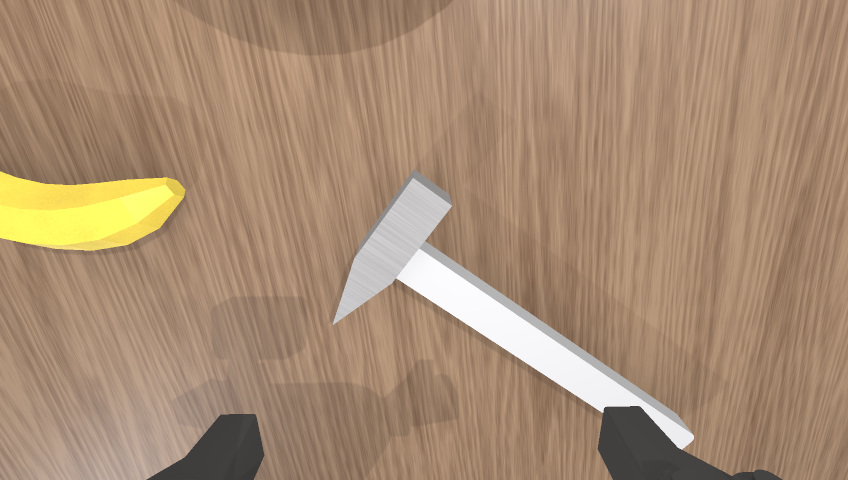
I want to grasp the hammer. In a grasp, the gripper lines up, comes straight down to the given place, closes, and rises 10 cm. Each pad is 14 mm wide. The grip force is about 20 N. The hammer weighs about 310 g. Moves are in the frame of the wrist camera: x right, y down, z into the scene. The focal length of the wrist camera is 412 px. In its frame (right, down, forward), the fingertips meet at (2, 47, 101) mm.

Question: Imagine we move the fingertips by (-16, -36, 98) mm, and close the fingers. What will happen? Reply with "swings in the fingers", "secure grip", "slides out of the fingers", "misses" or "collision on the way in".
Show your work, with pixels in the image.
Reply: Open fingertips: (308, 264) and (481, 260)
Their height above the table: 24 mm
Way in: clear.
Between the pads: nothing. They close 2 mm short of it.
Answer: misses

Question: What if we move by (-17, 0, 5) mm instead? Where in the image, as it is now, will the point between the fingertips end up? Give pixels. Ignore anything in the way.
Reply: (363, 423)

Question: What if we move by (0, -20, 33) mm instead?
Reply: (428, 322)

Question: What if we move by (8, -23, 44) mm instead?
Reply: (449, 307)

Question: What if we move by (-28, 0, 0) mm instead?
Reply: (316, 432)
